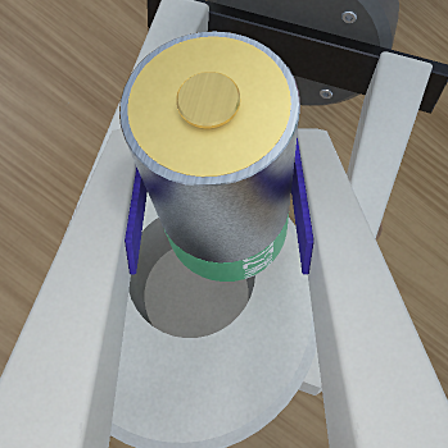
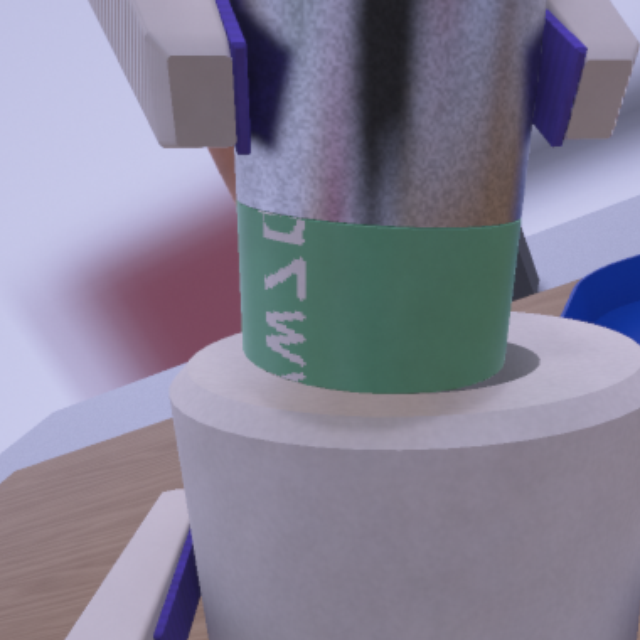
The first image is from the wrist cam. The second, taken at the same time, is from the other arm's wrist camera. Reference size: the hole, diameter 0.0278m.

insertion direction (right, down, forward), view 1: [0.00, 0.41, 0.91]
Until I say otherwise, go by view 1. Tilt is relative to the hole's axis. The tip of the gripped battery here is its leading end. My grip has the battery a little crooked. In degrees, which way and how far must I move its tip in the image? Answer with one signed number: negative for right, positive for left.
4°
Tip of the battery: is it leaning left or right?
Right.
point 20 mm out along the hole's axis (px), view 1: x=186, y=249
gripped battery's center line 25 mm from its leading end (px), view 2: x=386, y=68
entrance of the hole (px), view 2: x=419, y=360
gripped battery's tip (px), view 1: x=227, y=222
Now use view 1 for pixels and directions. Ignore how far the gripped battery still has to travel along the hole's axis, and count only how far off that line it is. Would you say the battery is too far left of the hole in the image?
No
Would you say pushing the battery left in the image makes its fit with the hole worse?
No
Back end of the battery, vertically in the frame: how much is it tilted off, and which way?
5°, up
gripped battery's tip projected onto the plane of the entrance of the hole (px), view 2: x=377, y=388
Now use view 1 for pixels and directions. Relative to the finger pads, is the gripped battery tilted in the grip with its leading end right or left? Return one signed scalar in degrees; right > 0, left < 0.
+4
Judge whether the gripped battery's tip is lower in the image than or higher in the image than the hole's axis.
higher
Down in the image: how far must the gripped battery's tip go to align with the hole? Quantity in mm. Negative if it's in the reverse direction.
+9.5
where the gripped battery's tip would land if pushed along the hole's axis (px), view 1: x=227, y=226
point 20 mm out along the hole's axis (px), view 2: x=414, y=172
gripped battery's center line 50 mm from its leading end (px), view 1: x=208, y=101
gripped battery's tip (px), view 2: x=375, y=352
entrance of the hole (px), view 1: x=191, y=270
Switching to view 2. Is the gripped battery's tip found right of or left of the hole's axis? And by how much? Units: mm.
left, 4.7 mm
